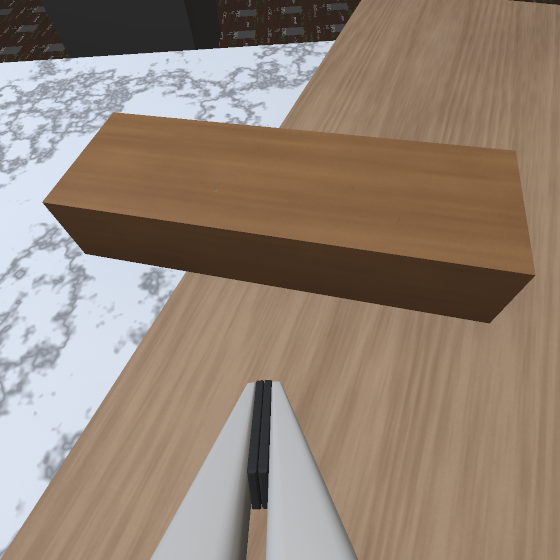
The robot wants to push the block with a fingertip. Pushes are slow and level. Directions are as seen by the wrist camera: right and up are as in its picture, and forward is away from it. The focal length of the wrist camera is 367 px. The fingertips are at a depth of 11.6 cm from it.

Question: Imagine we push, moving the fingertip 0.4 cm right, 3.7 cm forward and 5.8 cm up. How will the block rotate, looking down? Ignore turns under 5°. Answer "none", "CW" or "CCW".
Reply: none
